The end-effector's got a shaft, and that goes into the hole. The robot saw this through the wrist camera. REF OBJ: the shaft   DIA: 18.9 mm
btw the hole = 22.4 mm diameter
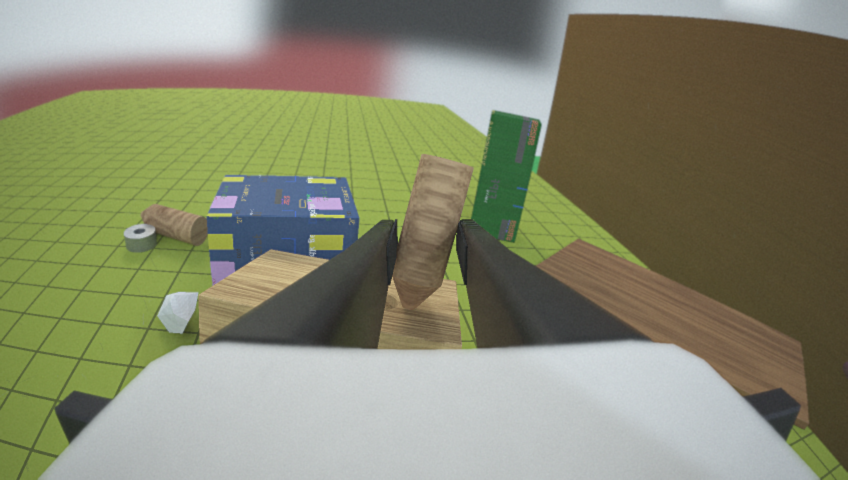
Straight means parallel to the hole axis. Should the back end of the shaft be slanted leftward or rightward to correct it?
It should be slanted leftward.
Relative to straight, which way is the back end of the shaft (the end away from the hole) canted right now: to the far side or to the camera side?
Far side
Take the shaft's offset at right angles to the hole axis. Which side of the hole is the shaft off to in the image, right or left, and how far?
Right, 15 mm
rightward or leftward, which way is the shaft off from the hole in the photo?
rightward
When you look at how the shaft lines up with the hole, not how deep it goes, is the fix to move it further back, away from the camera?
Yes
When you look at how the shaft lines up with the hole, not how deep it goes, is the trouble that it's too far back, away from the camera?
No
